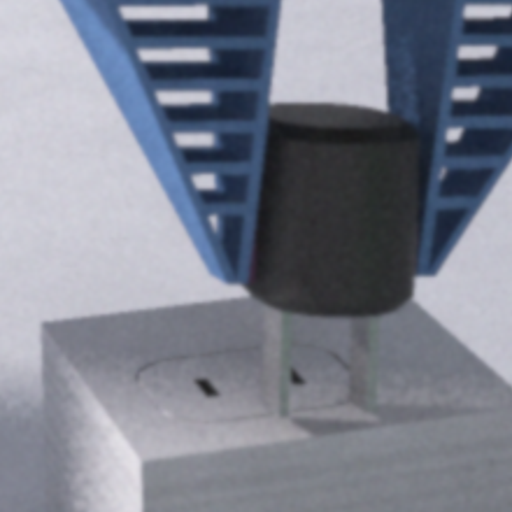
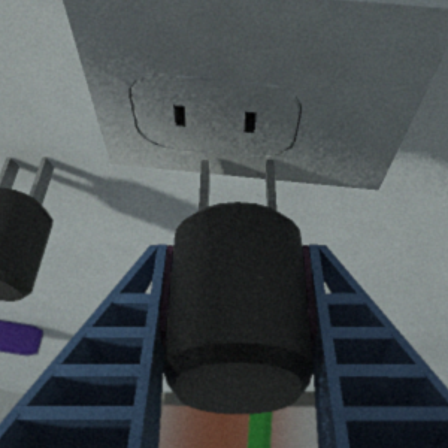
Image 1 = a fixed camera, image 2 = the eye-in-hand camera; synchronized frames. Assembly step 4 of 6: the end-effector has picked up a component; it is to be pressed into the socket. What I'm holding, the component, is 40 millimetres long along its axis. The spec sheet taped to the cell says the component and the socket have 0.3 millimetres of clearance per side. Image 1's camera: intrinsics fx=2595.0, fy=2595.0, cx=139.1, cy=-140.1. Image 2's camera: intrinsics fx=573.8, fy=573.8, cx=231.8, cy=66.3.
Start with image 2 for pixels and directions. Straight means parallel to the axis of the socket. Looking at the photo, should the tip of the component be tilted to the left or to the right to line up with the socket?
To the right.
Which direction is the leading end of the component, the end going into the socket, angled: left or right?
left
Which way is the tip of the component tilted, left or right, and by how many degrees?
Left, 5 degrees
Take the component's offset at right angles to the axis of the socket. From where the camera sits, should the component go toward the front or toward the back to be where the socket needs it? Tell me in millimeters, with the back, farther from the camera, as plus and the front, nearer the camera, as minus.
-14.9 mm
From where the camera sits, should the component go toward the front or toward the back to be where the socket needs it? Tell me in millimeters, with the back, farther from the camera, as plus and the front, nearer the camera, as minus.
-14.9 mm
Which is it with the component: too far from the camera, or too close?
Too far from the camera, 14.9 mm.
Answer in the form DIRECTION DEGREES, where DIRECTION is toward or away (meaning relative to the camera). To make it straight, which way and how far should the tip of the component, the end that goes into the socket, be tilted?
toward 7
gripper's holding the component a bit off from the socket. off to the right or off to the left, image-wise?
to the right
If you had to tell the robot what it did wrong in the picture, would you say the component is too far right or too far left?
I'd say it's too far right.
